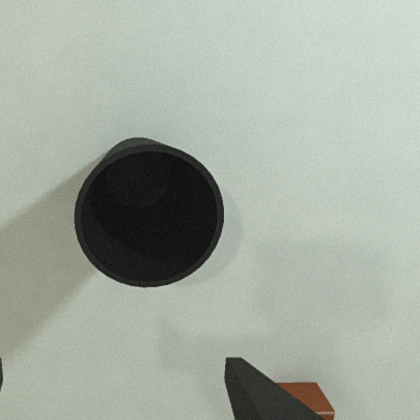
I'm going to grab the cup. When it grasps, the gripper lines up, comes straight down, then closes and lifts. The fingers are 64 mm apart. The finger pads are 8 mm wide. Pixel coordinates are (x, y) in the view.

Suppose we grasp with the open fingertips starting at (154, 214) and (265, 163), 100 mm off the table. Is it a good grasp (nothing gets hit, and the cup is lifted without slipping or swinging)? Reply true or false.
true
